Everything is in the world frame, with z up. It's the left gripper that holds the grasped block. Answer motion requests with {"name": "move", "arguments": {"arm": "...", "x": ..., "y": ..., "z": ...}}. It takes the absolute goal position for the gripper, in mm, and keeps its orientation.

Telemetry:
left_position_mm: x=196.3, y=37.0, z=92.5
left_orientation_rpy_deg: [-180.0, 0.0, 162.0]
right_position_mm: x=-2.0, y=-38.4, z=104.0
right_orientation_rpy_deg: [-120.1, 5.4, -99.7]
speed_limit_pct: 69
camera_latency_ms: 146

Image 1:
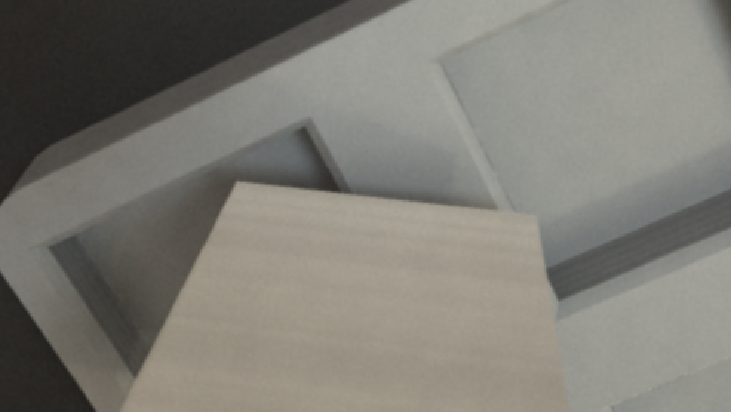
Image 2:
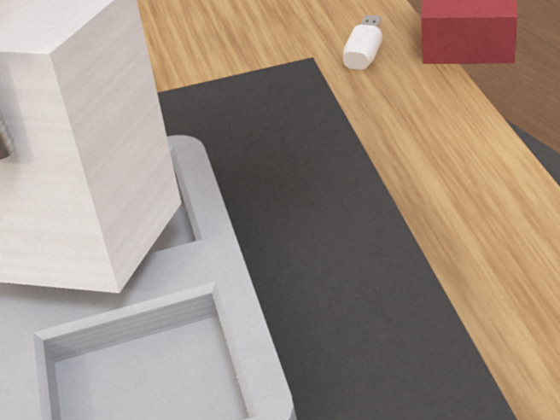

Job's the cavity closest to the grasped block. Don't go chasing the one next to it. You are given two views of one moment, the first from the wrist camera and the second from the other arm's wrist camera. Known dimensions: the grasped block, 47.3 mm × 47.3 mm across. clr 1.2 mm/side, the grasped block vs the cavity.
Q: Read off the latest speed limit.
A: 69%

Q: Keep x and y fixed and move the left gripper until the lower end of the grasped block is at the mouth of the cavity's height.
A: {"name": "move", "arguments": {"arm": "left", "x": 196.3, "y": 37.0, "z": 85.2}}

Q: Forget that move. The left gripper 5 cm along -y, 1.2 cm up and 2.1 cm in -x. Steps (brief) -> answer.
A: Now at x=196.3, y=37.0, z=92.5
Move by x=-21.0, y=-50.0, z=12.0
x: 196.3 - 21.0 = 175.3
y: 37.0 - 50.0 = -13.0
z: 92.5 + 12.0 = 104.5
=> {"name": "move", "arguments": {"arm": "left", "x": 175.3, "y": -13.0, "z": 104.5}}
